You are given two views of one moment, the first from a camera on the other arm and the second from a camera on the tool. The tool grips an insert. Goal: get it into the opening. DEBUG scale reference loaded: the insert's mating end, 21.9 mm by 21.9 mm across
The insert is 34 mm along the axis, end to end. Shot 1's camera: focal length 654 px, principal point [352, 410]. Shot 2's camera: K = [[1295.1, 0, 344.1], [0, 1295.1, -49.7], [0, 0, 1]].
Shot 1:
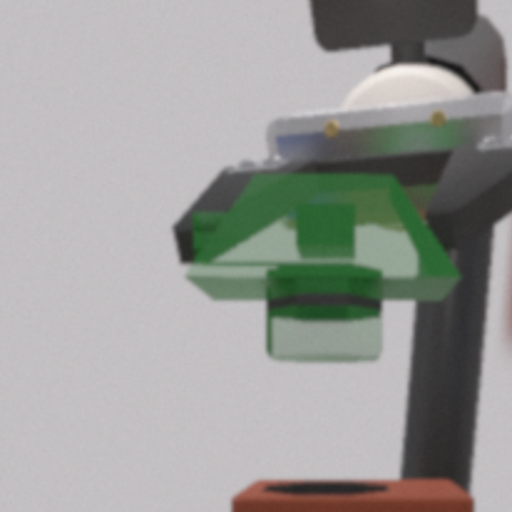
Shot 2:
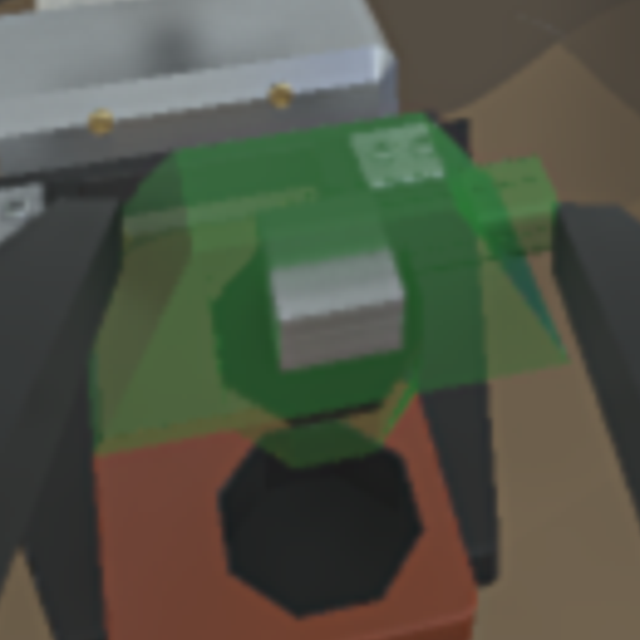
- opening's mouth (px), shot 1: [326, 487]
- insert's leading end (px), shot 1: [325, 359]
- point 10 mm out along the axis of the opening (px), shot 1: [326, 437]
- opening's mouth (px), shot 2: [319, 512]
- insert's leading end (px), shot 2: [315, 378]
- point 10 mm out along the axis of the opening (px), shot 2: [318, 469]
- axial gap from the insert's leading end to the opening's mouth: 25 mm
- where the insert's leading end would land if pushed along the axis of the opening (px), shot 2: [316, 495]
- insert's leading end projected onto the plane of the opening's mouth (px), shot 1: [325, 489]
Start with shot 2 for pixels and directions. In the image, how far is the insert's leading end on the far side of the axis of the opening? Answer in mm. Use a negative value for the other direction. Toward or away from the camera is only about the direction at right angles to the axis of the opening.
2
